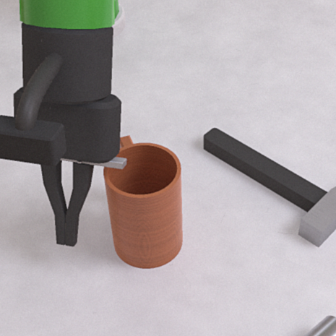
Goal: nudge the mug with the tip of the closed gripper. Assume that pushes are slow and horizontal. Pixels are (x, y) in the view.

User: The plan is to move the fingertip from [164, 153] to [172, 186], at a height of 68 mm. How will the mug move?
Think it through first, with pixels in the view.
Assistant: In the view, it goes mostly down.
The center of mass is at [143, 206]. Projected to the push's height, it's at [142, 189].
The push's line passes right of the center of mass.
Pushing down, right of the center of mass, turns it clockwise.
Answer: It slides, and turns clockwise by about 25° (seen from above).
